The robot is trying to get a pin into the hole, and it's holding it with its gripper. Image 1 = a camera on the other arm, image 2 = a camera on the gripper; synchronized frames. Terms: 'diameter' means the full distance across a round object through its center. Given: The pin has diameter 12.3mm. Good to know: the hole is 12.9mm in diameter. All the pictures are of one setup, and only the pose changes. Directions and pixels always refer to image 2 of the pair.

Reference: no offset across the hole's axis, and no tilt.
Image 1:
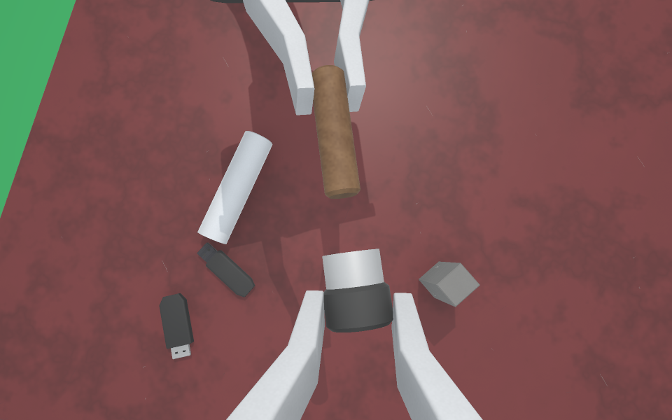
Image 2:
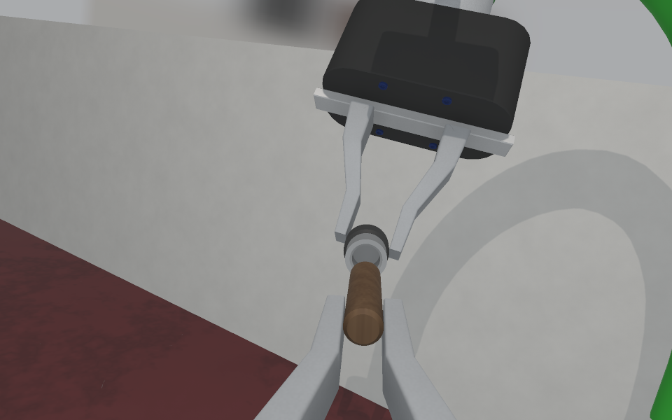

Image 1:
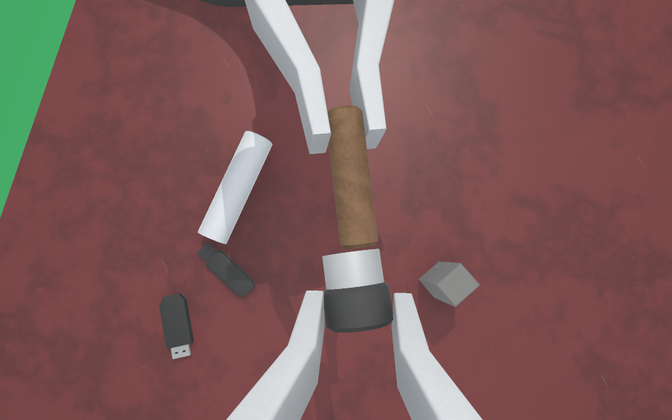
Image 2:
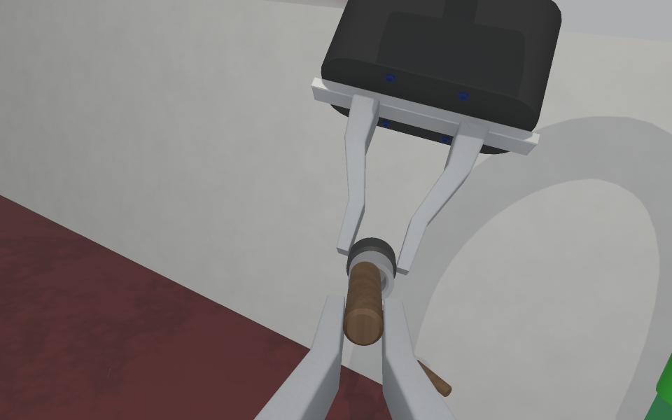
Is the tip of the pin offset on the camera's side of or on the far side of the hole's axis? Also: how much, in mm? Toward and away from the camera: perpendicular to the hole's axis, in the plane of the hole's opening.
4.2 mm to the camera's side
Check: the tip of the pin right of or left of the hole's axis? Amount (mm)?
2.4 mm left
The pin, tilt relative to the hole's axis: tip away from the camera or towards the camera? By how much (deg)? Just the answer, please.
6 deg away
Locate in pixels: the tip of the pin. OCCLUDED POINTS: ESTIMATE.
(365, 274)
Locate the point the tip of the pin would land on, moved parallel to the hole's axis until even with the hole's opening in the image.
(365, 273)
